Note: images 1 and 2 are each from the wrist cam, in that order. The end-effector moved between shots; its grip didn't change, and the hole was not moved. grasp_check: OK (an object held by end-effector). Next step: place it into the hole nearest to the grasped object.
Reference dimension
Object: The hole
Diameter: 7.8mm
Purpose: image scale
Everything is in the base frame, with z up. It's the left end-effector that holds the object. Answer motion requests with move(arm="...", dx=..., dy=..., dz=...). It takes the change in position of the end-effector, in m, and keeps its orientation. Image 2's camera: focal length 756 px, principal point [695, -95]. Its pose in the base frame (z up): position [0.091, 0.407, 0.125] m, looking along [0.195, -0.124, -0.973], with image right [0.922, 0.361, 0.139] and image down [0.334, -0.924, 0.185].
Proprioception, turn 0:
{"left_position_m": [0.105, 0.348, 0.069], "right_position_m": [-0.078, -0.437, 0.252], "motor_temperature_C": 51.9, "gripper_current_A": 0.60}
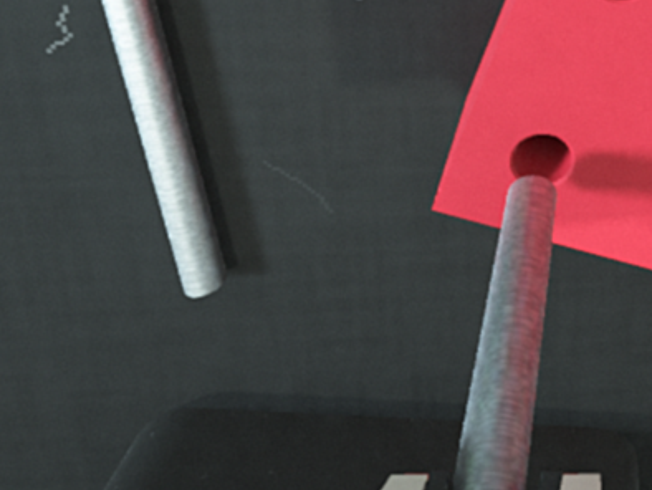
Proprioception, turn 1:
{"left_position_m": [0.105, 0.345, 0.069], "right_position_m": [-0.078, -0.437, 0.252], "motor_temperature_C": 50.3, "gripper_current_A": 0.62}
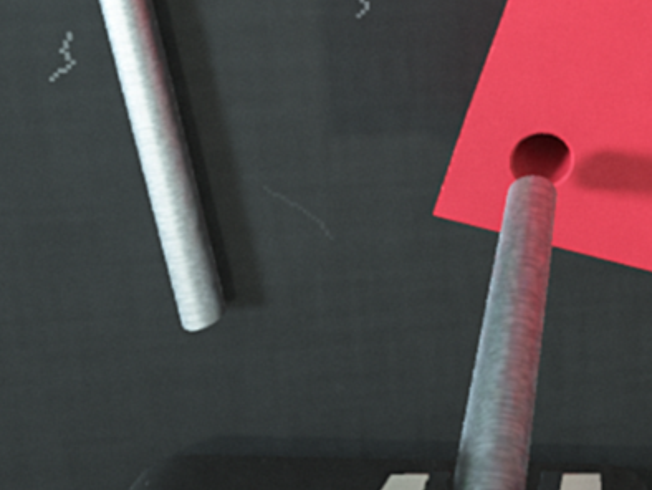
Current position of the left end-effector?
[0.105, 0.345, 0.069]

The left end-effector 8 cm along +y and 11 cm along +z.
move(arm="left", dx=0.000, dy=0.080, dz=0.110)
